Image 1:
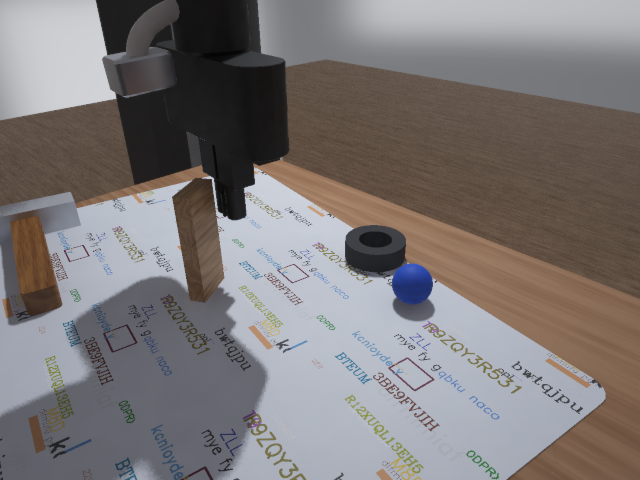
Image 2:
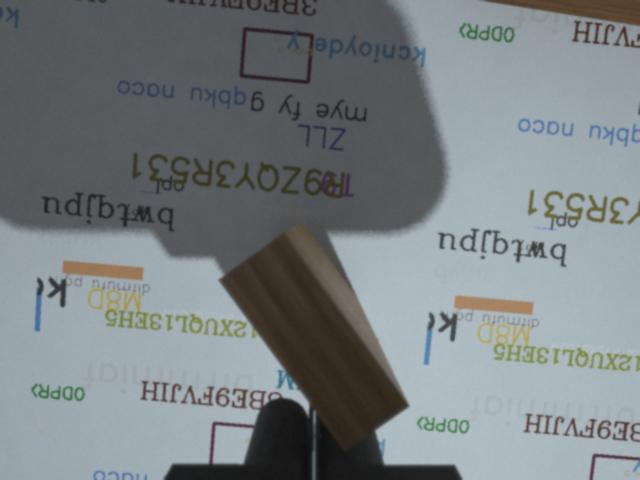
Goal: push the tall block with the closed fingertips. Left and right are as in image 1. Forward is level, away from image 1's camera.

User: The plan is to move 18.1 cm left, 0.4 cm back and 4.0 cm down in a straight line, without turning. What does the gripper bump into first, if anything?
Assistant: The tall block
